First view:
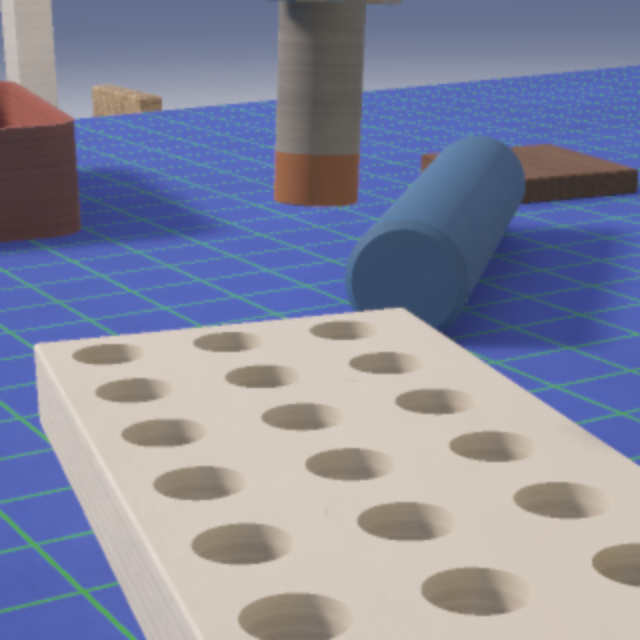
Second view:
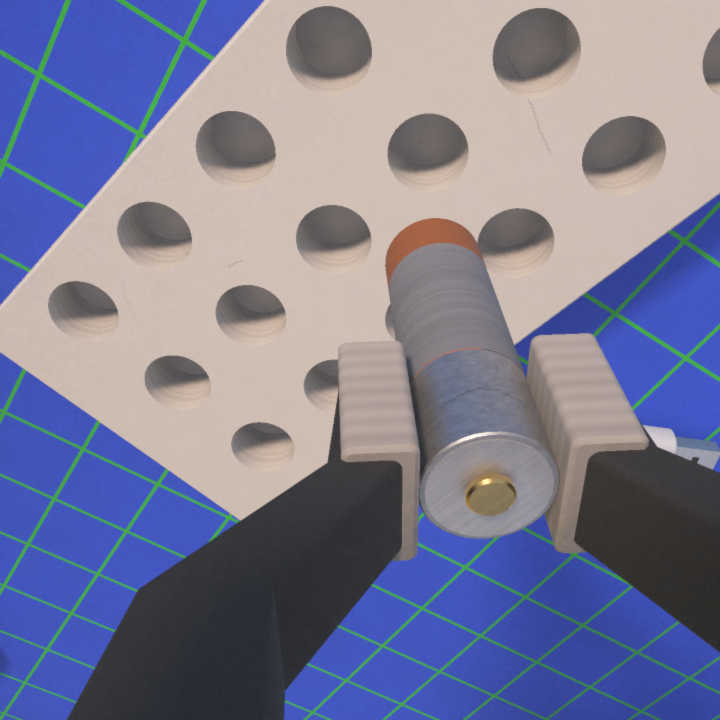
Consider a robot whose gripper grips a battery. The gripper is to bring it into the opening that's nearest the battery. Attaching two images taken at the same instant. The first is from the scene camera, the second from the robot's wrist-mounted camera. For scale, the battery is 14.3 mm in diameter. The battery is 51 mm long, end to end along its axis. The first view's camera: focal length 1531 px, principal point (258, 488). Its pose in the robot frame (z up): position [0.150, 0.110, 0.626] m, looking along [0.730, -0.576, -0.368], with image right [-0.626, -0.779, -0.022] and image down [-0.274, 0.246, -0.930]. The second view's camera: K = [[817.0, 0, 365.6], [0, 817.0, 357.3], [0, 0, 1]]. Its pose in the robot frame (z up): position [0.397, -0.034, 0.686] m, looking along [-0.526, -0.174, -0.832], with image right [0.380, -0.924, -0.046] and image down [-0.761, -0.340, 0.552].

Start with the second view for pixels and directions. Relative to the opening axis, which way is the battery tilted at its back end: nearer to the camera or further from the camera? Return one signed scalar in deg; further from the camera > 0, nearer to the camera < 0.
1
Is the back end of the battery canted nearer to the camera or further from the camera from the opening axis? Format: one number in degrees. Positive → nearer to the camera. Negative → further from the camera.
-1
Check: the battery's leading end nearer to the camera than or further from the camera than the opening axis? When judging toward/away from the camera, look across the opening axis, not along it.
further
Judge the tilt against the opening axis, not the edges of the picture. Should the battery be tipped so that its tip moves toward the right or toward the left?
Its tip should move toward the right.
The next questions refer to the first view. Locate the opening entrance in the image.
(303, 416)
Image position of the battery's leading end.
(315, 202)
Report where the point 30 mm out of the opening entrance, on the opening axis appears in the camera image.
(301, 252)
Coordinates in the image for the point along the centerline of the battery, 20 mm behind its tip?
(320, 81)
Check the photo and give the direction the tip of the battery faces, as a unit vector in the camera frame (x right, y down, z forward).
[-0.02, 0.96, 0.29]
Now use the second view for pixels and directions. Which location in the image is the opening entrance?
(427, 153)
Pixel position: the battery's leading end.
(432, 261)
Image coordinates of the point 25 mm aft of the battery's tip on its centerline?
(455, 352)
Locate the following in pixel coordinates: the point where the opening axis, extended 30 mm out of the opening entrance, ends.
(431, 219)
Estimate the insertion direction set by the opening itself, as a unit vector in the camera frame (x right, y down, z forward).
[0.05, -0.55, 0.83]
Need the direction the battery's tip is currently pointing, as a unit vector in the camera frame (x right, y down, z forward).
[-0.05, -0.55, 0.83]
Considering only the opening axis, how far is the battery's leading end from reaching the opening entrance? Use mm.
39 mm
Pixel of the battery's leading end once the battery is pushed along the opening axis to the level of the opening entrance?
(428, 168)
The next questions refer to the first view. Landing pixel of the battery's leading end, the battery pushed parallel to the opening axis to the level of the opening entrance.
(317, 418)
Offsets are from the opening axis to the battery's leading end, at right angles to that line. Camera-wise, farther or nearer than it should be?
Nearer
